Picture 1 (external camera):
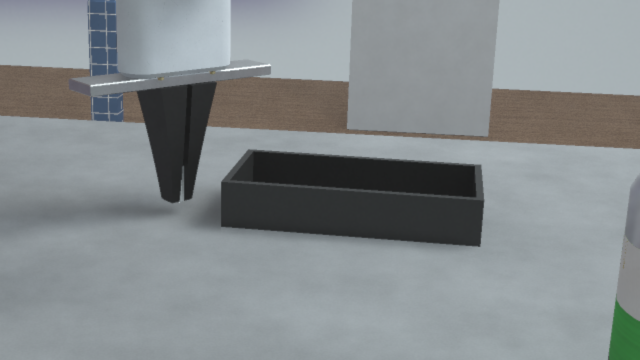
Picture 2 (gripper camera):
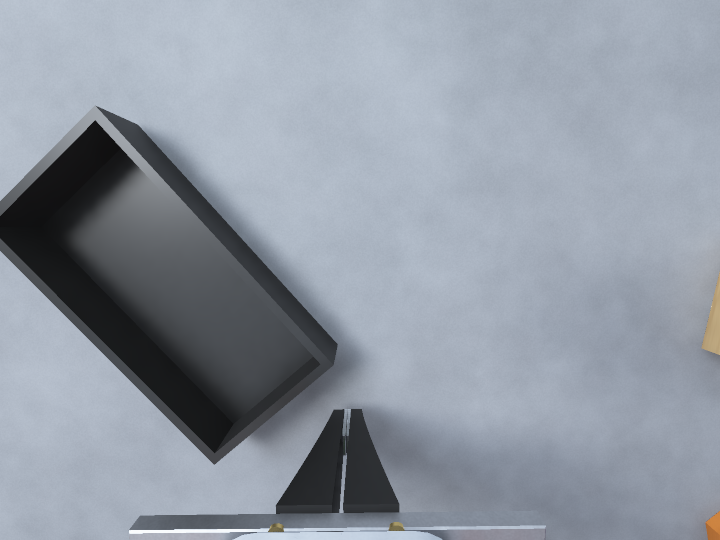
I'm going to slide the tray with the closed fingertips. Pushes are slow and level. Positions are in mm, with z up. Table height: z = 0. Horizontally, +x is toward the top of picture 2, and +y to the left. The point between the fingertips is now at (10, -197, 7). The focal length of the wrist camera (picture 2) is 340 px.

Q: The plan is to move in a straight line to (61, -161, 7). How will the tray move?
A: It slides, and turns counterclockwise by about 10° (seen from above).

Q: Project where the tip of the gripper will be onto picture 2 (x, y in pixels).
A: (272, 319)

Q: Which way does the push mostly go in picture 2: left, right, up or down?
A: up

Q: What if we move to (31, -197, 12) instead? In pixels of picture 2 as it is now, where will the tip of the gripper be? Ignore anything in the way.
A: (347, 383)
